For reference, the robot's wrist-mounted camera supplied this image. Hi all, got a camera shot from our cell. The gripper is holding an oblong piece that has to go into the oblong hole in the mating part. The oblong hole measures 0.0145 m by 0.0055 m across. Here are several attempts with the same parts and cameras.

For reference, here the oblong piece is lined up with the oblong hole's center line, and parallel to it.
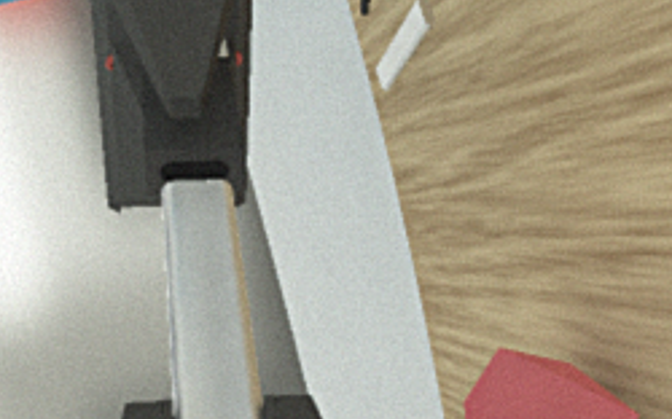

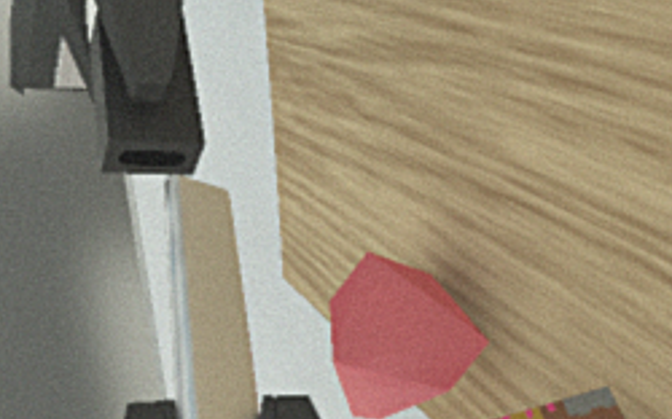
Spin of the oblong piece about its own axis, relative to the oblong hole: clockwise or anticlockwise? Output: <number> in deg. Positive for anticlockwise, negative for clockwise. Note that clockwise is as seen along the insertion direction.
-10

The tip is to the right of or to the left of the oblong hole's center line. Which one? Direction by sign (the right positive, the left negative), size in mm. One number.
+8

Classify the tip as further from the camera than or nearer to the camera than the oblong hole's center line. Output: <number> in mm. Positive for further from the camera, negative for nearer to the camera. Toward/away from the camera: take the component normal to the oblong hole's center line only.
-3

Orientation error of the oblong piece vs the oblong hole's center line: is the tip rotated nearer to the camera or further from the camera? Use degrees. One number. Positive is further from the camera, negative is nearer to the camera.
+19

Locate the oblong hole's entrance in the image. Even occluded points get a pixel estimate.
(152, 158)

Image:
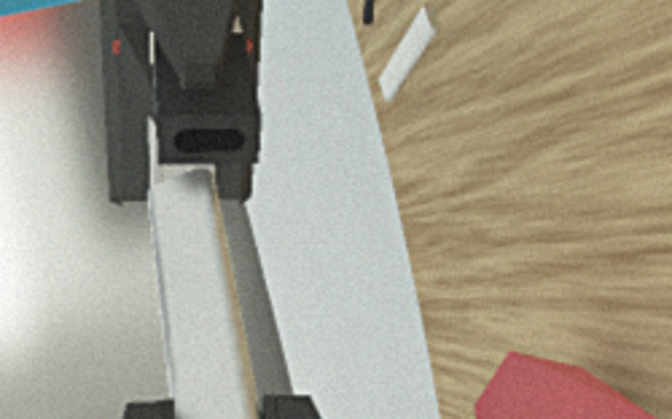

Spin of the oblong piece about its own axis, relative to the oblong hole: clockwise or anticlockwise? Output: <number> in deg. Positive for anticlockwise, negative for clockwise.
+24

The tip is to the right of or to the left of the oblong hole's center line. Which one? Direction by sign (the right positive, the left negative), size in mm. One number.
-7

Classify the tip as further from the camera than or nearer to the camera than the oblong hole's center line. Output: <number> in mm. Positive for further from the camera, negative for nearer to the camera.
+7

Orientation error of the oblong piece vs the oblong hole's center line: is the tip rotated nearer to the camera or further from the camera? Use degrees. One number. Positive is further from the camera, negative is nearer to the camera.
-4

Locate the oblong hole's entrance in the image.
(209, 140)

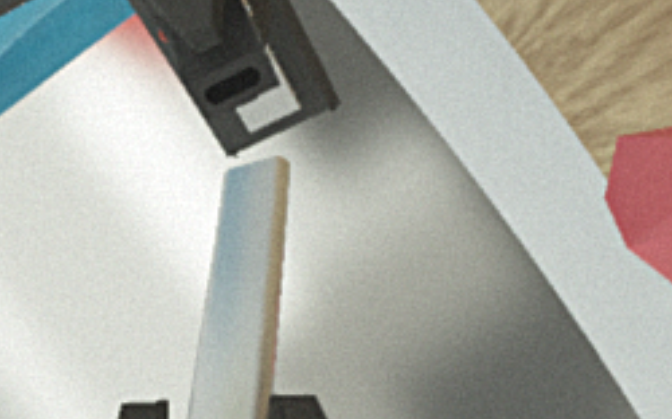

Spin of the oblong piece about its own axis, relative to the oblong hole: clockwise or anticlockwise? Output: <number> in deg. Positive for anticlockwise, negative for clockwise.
-2

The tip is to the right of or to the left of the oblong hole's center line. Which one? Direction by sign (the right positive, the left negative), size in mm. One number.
-1

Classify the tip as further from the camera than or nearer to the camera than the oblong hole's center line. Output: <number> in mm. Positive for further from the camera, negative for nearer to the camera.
-4

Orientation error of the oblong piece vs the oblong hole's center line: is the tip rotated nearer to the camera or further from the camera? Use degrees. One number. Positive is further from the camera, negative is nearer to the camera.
-3

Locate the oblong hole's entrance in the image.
(232, 86)

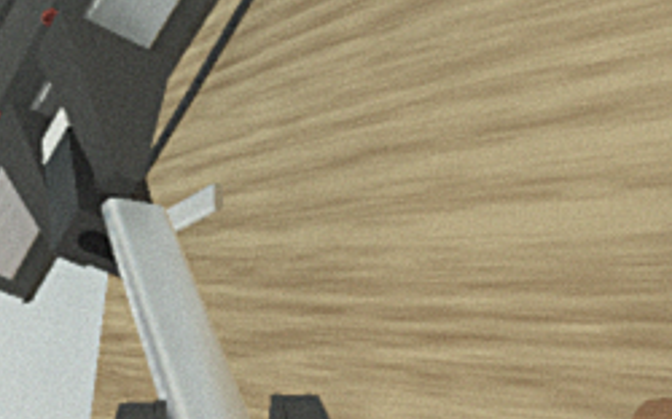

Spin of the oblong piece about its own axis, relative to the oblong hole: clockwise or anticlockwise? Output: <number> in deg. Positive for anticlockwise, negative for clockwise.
+12

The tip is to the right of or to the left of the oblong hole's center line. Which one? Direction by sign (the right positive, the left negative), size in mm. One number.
+7

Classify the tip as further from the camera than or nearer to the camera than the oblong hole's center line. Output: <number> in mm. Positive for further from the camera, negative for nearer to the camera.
-8

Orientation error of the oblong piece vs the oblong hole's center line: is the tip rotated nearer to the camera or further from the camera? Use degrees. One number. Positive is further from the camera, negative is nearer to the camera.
-3

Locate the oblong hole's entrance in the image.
(109, 248)

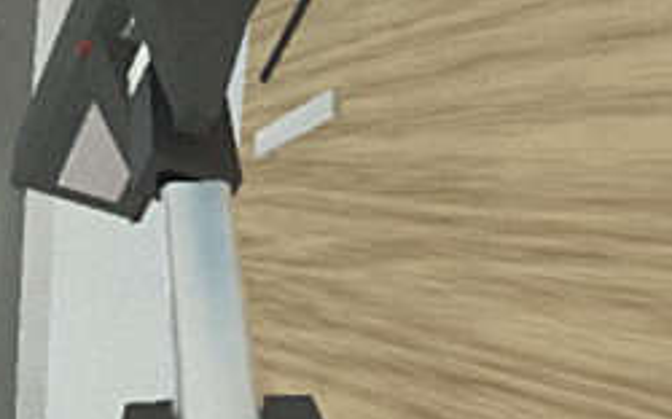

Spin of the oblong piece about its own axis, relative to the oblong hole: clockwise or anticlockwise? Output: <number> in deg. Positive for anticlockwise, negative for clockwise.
+25

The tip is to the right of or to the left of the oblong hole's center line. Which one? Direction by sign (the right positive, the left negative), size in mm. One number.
+2

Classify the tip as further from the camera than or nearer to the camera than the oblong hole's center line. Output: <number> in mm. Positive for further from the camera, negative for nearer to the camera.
-3

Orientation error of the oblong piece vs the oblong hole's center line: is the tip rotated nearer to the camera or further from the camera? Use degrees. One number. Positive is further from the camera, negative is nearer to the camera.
0

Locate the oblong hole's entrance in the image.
(187, 186)

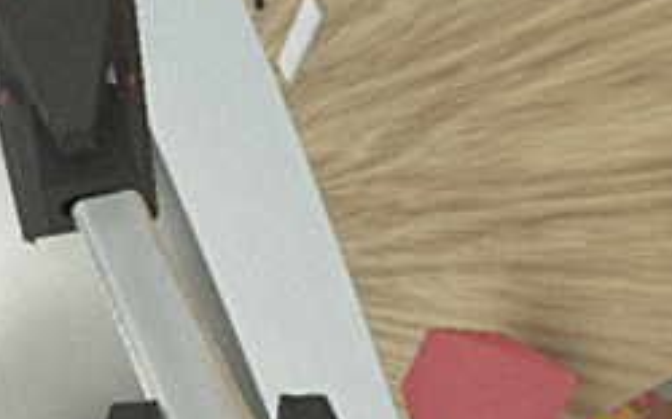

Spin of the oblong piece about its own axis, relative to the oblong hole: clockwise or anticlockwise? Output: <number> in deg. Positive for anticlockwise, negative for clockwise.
-3

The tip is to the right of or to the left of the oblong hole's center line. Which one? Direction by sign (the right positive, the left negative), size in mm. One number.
+2

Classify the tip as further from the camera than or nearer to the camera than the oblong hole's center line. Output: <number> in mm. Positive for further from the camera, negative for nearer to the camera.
-3

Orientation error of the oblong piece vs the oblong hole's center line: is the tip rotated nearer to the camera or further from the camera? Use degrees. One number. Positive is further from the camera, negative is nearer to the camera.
0

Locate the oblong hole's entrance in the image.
(94, 204)
